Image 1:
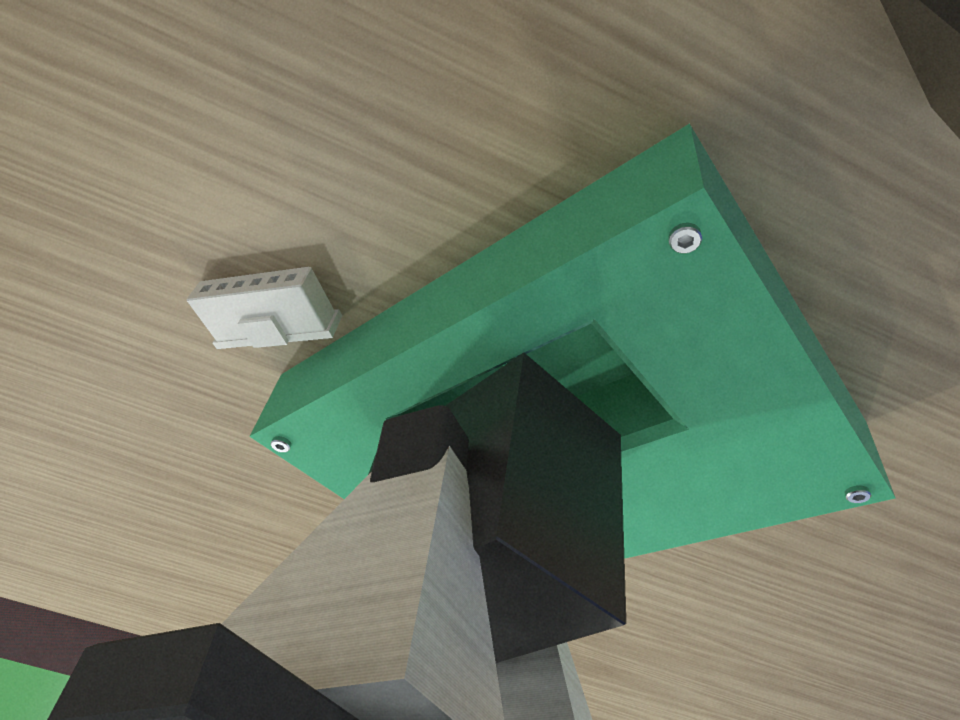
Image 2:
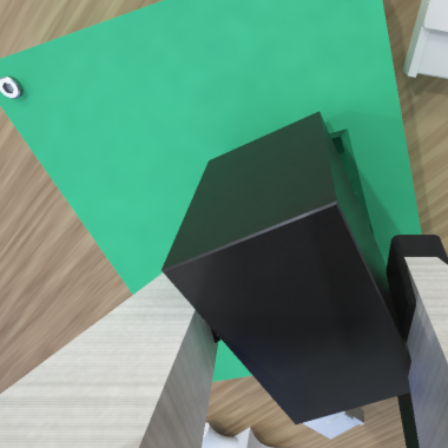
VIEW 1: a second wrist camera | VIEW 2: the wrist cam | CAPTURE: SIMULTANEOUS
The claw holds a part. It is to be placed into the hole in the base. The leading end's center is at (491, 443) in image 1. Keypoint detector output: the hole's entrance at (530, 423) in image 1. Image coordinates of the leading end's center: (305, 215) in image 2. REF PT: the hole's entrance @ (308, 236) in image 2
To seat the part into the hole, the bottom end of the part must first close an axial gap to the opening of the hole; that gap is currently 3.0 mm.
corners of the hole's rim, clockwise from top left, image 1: (398, 420), (590, 331), (674, 427), (486, 490)
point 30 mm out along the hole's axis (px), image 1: (514, 563)
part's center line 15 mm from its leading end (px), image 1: (480, 504)
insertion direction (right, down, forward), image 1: [0.14, -0.71, 0.69]
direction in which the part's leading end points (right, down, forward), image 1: [0.15, -0.65, 0.74]
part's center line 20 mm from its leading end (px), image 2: (307, 268)
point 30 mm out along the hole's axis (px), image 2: (302, 322)
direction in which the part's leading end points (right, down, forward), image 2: [-0.04, -0.55, 0.84]
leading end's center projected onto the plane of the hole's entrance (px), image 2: (305, 209)
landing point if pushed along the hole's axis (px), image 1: (492, 431)
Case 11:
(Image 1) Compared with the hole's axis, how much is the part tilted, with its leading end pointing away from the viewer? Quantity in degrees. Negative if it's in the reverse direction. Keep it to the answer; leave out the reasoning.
4
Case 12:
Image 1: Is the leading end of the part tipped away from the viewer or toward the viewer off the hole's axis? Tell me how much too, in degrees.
away, 4°
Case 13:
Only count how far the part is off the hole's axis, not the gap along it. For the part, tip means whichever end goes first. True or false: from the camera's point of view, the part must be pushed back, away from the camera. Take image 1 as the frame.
False
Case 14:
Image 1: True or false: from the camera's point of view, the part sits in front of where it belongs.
False
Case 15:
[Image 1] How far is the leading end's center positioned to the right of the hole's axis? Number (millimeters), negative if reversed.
-7
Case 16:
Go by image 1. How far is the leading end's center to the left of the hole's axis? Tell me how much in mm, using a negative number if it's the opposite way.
7
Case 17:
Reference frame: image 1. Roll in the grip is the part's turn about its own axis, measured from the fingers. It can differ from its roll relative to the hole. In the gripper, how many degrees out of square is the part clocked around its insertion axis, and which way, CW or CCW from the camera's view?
24° CCW
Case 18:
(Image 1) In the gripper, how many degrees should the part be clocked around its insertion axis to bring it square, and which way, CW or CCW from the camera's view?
24° CW
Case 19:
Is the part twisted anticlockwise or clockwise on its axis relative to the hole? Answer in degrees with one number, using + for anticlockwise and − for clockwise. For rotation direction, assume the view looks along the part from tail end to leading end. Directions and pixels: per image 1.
8
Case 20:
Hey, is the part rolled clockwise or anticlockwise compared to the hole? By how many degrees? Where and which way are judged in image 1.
anticlockwise, 8°
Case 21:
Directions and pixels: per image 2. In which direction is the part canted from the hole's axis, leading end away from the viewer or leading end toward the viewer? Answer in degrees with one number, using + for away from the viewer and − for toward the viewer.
-1
